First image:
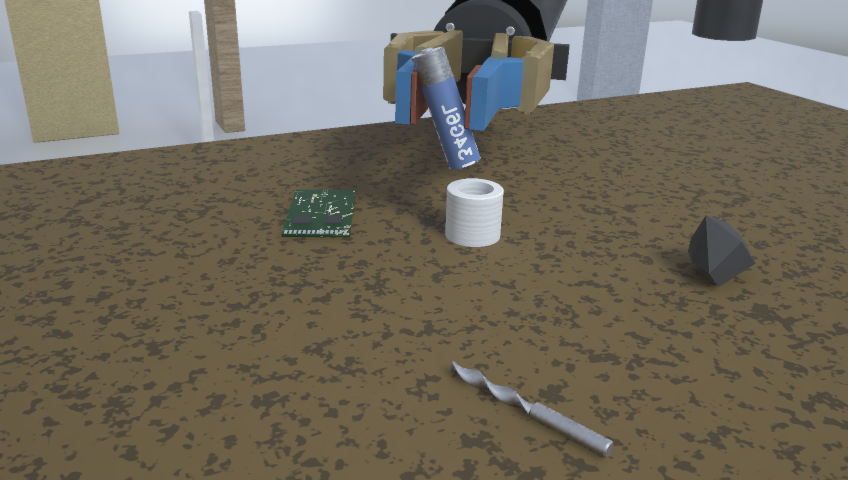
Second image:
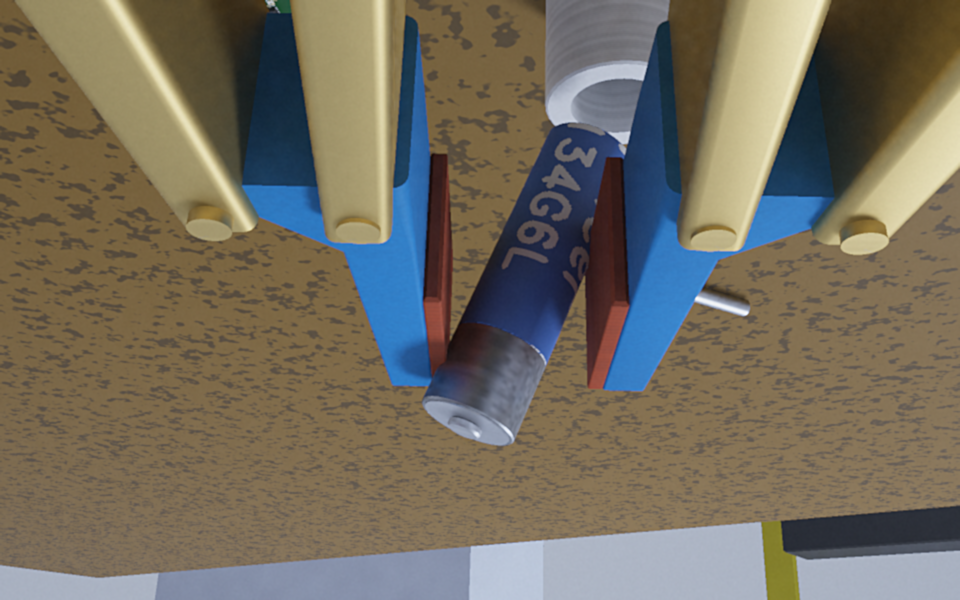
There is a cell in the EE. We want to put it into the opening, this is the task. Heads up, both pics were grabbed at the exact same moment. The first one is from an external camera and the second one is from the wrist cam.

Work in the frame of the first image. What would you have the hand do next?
Tilt the cell's back end 21° to the right and 5° toward the viewer, pivoting on its leading end. Move the cell 5.0 mm to the right and 3.0 mm toward the viewer. Then guide it straight in.
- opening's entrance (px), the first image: (475, 188)
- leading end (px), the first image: (465, 163)
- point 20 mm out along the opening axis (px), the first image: (477, 144)
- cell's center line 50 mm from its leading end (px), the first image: (427, 52)
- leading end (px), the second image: (589, 149)
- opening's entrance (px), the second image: (619, 106)
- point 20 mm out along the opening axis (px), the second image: (622, 213)
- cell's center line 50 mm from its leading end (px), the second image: (466, 423)
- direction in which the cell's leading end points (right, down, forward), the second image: [0.39, -0.84, 0.38]
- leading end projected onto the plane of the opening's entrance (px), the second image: (588, 97)
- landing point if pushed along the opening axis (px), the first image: (464, 185)
